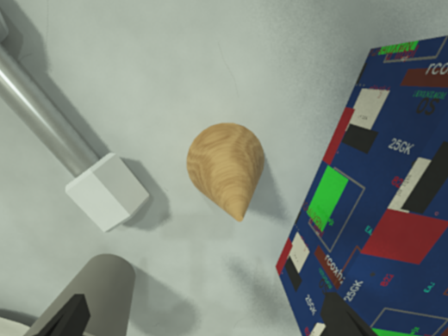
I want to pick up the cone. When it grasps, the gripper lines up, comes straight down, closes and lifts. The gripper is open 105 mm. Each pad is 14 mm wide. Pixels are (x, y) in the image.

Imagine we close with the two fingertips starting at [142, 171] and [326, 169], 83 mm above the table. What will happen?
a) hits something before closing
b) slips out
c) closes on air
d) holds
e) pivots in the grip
c
